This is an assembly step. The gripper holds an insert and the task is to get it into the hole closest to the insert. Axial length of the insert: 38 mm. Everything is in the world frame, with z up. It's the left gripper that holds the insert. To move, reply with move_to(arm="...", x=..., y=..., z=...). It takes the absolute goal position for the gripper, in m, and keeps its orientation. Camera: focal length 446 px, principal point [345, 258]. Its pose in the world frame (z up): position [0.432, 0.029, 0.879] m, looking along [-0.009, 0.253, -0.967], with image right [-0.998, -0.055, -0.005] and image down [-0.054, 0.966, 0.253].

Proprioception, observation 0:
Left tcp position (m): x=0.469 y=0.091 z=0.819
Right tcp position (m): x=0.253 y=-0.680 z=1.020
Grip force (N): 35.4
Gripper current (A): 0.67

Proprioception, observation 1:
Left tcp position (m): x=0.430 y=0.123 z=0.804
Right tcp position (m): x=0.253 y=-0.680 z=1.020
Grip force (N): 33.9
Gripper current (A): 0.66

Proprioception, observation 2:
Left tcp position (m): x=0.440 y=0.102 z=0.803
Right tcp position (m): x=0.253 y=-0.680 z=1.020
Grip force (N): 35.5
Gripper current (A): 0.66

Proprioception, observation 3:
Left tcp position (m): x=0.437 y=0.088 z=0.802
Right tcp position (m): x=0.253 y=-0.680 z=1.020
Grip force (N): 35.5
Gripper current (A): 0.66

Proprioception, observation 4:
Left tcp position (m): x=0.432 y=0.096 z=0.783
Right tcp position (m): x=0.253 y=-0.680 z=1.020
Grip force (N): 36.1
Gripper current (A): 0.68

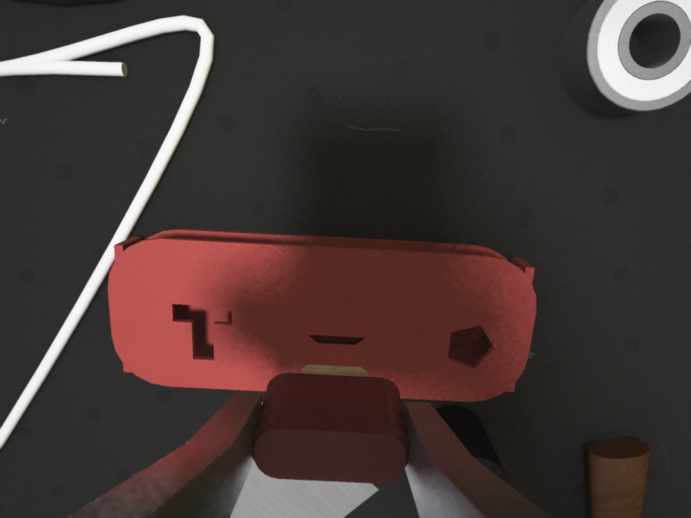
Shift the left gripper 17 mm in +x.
move_to(arm="left", x=0.449, y=0.096, z=0.783)
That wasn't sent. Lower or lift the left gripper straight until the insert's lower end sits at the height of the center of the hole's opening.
move_to(arm="left", x=0.432, y=0.096, z=0.763)
